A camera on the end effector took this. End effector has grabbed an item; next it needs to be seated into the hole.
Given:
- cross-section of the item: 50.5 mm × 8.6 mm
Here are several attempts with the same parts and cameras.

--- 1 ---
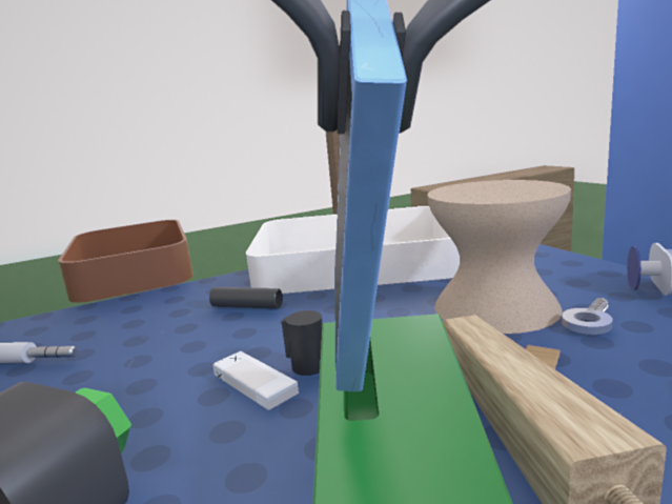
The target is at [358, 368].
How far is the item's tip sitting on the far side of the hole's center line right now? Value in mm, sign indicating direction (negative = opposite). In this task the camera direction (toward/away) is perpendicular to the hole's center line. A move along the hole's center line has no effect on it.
-2

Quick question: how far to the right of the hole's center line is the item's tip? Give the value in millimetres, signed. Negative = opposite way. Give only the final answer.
-3

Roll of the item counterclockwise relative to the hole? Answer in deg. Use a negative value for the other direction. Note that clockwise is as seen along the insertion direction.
0

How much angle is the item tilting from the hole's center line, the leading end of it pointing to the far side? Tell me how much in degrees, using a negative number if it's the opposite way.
22

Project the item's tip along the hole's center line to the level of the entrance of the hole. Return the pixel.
[351, 371]

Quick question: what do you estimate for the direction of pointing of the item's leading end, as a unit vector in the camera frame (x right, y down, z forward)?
[-0.03, 0.71, 0.71]

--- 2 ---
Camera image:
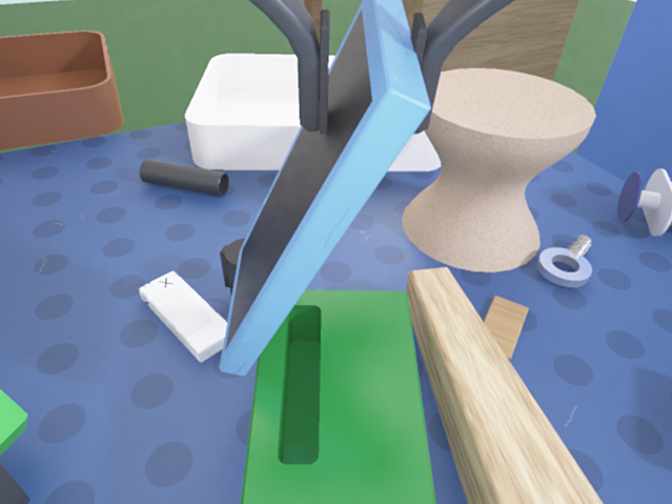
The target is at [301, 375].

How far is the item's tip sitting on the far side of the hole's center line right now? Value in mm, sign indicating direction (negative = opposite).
28

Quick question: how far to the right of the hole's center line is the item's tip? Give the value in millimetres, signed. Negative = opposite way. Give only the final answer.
-16

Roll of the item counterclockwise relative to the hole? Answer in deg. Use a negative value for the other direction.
0

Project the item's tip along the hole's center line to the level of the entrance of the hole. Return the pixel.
[243, 310]

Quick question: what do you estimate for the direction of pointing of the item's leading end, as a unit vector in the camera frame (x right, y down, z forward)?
[-0.44, 0.62, 0.66]

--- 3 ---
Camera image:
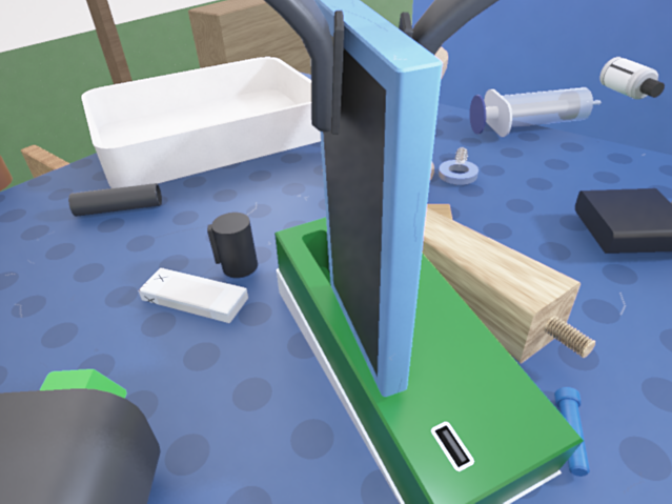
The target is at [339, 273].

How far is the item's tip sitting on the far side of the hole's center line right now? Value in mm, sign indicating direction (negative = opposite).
-29

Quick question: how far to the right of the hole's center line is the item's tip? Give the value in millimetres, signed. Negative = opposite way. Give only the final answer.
11

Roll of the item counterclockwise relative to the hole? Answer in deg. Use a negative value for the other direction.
-7

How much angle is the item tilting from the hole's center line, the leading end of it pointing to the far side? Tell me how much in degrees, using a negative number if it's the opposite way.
-1

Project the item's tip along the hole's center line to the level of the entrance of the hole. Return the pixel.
[365, 336]

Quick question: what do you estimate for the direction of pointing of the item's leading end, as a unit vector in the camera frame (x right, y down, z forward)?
[0.04, 0.73, 0.68]

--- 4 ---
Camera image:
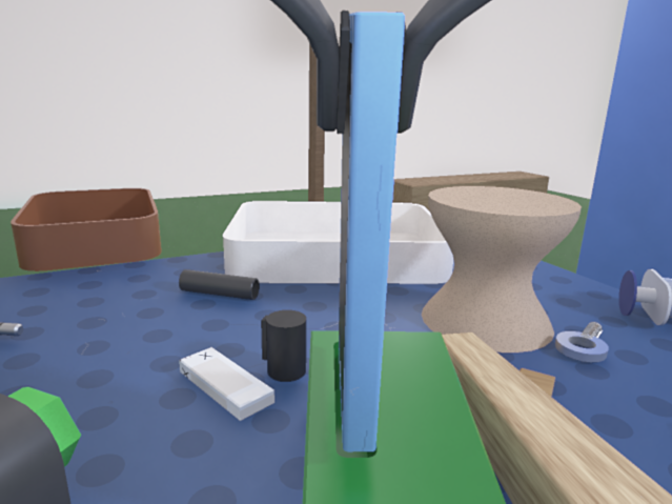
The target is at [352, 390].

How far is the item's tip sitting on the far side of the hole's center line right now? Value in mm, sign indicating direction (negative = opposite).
-7

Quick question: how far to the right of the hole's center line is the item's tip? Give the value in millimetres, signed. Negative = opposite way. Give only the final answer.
1

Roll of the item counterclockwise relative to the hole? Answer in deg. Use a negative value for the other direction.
0

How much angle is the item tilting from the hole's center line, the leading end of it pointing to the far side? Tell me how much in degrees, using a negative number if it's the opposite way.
1

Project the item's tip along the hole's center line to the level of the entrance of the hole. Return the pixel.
[353, 404]

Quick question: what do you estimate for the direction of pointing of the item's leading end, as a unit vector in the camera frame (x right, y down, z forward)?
[-0.01, 0.90, 0.44]

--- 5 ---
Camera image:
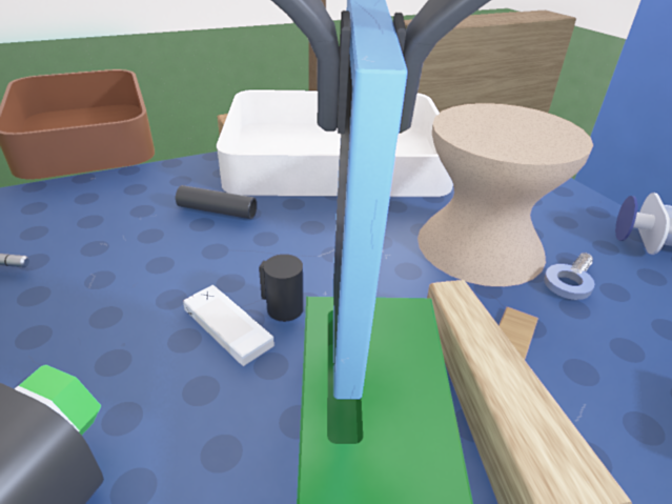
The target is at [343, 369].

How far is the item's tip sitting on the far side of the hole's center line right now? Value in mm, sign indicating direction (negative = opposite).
7

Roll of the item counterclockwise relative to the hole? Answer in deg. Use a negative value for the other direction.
0

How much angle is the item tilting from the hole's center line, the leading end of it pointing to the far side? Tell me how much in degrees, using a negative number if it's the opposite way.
-1

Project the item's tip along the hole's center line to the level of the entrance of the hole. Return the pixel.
[344, 353]

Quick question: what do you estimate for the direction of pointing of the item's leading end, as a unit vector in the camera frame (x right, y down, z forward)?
[-0.04, 0.73, 0.68]

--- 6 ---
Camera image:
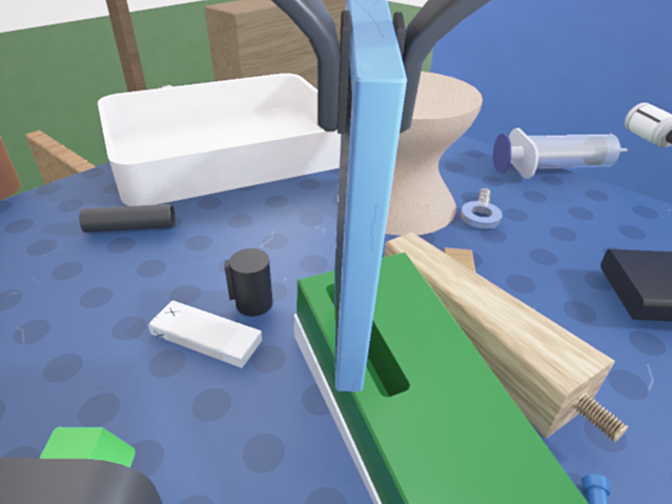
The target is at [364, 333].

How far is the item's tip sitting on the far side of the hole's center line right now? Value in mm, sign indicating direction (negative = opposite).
-6

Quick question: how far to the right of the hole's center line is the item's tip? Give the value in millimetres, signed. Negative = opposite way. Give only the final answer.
-7

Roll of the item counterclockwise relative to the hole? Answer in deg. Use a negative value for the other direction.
-22

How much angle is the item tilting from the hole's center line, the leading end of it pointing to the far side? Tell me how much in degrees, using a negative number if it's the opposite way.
1

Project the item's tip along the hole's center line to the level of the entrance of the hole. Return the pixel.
[344, 343]

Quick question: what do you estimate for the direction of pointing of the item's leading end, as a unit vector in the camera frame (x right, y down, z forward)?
[-0.03, 0.71, 0.71]

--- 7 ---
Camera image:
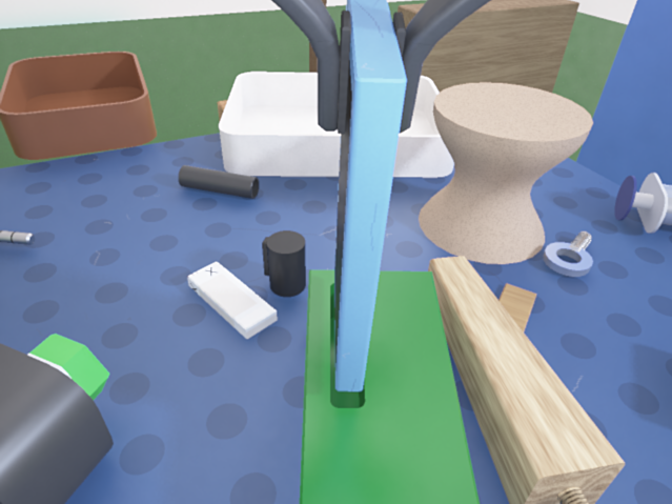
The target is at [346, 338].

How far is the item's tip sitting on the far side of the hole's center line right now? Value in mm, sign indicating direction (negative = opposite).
0

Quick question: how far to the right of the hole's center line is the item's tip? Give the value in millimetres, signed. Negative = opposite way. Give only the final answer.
0

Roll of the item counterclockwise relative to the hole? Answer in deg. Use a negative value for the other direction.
0

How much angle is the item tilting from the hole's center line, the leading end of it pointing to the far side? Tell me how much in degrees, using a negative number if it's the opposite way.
0

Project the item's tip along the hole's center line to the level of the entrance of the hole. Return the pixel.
[346, 338]

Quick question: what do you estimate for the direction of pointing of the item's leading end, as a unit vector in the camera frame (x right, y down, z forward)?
[-0.03, 0.71, 0.71]

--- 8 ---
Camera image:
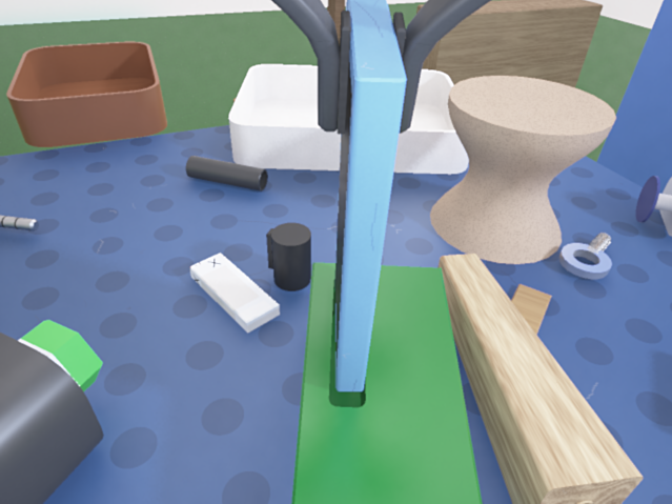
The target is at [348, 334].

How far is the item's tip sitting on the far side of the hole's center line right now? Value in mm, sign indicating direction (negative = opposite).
3

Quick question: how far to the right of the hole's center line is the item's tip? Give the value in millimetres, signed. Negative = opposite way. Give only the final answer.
0

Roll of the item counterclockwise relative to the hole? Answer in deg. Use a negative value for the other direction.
2

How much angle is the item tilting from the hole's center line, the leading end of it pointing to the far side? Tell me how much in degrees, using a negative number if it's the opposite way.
0

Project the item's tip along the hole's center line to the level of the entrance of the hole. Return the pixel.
[347, 326]

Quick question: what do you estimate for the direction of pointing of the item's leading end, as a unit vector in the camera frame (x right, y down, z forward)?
[-0.03, 0.71, 0.71]
